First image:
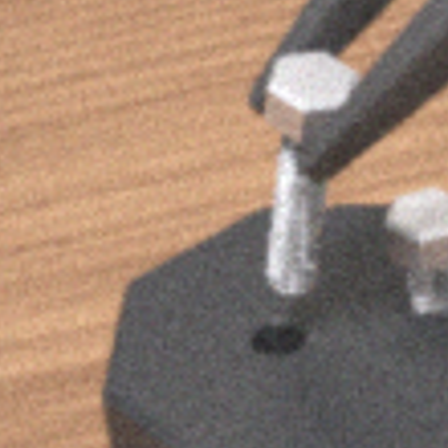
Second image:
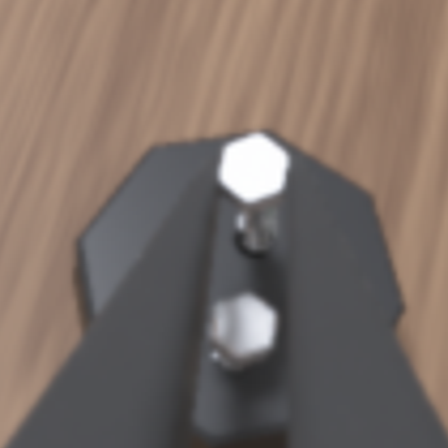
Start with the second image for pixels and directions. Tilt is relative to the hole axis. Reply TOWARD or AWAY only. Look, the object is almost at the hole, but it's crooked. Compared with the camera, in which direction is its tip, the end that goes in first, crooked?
AWAY

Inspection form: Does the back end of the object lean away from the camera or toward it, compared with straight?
The back end leans 9.1° toward the camera.

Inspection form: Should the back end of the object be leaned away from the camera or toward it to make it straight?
The back end should be leaned 9.1° away from the camera.

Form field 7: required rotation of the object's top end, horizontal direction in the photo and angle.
Right, 7.5°

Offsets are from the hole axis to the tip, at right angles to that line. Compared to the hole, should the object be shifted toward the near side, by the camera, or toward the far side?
Toward the far side, 2 mm.

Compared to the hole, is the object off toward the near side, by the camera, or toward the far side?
Toward the near side, 2 mm.

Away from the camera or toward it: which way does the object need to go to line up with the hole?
away
